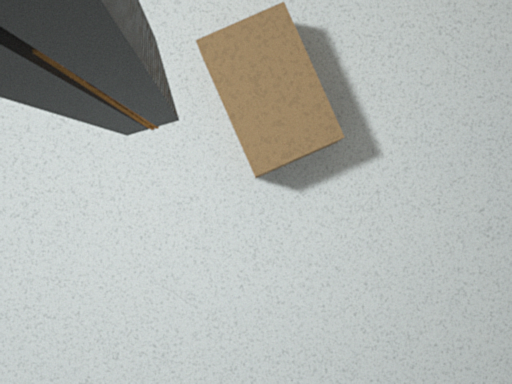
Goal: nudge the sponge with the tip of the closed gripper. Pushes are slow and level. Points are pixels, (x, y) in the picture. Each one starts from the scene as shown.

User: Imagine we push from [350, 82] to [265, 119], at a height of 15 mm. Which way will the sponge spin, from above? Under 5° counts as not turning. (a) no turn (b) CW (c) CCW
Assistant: b

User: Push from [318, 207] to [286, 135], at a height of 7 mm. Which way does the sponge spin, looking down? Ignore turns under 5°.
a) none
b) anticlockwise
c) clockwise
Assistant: a

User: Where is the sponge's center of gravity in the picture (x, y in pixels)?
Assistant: [269, 94]

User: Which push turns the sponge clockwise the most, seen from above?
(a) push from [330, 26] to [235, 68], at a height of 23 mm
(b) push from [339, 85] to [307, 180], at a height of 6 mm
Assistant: (b)
